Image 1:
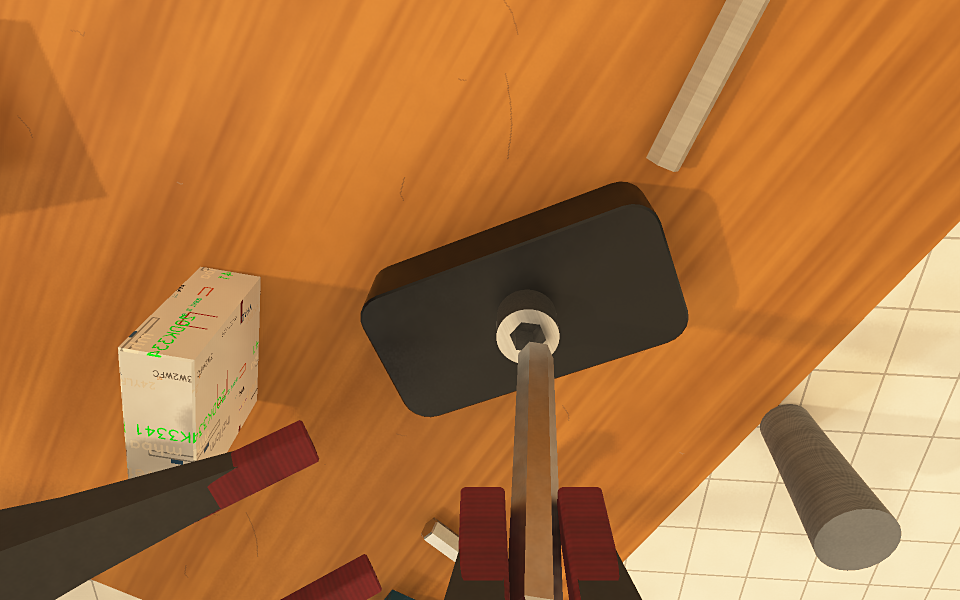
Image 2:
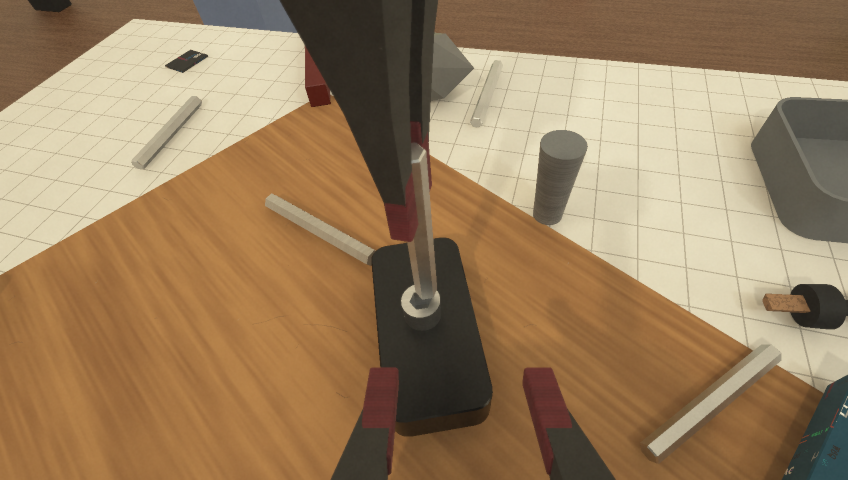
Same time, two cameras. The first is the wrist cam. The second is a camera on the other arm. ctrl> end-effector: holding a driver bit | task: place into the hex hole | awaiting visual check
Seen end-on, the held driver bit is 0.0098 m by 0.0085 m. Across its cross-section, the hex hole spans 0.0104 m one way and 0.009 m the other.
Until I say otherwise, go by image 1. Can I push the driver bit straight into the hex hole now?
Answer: No. Tilt the driver bit's back end 2.6° right, pivoting on its tip. Shift the driver bit 1.9 mm left and 2.8 mm toward the camera. Then push it straight in.
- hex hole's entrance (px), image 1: [527, 337]
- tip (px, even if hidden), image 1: [535, 355]
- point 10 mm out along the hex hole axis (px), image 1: [529, 355]
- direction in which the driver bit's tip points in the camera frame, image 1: [0.08, -0.45, 0.89]
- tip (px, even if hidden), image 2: [426, 291]
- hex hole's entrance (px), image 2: [420, 300]
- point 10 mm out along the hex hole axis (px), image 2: [418, 288]
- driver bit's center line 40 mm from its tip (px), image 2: [420, 238]
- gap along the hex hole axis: 5.3 mm
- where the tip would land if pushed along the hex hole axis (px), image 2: [427, 297]
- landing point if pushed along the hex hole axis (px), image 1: [535, 345]
